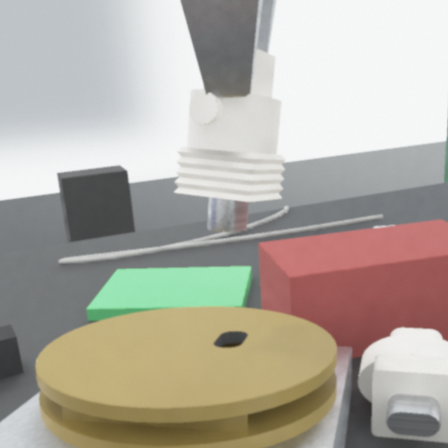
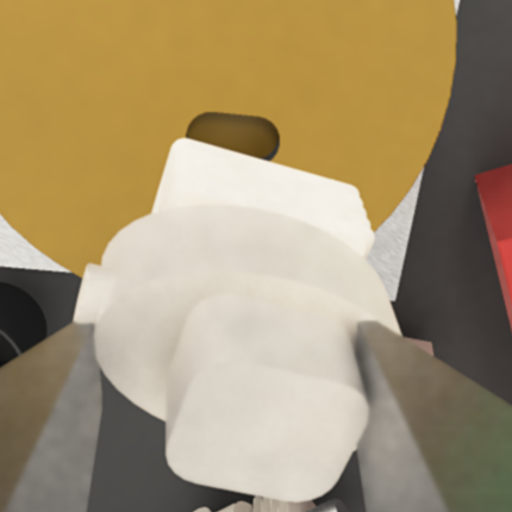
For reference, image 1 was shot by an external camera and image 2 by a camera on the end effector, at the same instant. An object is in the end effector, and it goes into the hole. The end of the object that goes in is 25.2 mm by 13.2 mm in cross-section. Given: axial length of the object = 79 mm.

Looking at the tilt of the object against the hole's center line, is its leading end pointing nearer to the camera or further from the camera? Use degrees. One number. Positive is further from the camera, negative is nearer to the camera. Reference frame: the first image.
-1
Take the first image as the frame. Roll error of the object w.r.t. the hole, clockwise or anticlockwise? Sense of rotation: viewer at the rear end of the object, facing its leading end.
clockwise
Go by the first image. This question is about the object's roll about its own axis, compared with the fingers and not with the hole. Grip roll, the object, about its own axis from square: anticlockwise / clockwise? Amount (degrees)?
clockwise, 18°
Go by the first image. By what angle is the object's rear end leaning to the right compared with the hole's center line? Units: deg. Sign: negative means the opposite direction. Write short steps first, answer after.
Leading end at [227, 229]
50 mm back along its center line: [235, 118]
If it were straight, that would be at [223, 118]
The difference has a component of 12.7 px to the right
At about 2.23 px/mm, that's 12.7 / 2.23 = 5.7 mm
Its rear end leans asin(5.7 / 50) = 7° that way, so its leading end points to the left
Answer: 7
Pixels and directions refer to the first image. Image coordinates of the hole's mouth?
[231, 339]
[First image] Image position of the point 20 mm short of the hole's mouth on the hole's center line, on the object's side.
[229, 299]
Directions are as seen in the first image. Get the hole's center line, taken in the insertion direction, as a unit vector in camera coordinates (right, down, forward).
[0.03, 0.97, 0.23]
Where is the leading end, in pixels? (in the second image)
[237, 209]
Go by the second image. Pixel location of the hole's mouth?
[233, 139]
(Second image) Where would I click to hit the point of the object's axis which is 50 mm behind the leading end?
[253, 334]
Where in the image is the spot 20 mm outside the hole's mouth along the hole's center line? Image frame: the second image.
[234, 162]
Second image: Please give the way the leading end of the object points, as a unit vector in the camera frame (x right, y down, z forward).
[-0.05, -0.61, 0.79]
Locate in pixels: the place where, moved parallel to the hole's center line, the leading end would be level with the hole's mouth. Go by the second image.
[233, 139]
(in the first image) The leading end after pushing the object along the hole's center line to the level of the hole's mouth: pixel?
[230, 339]
